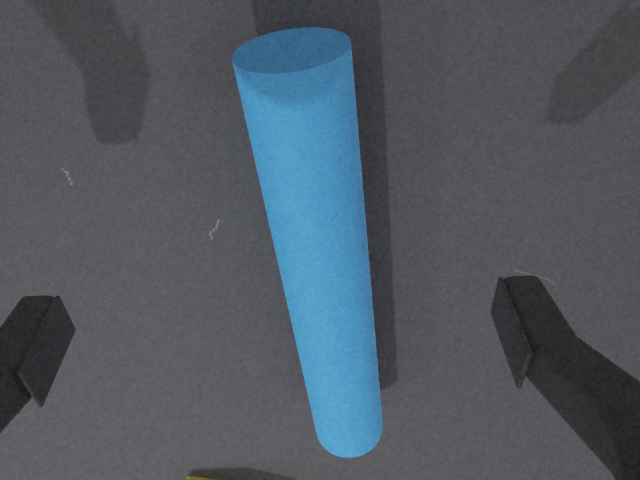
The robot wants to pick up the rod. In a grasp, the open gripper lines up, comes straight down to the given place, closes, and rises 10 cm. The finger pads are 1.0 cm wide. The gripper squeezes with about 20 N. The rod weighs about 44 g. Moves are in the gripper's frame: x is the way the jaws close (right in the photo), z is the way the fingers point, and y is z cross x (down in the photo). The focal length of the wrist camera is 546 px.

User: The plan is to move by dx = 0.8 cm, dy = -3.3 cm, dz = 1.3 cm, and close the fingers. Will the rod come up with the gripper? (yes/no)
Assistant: no
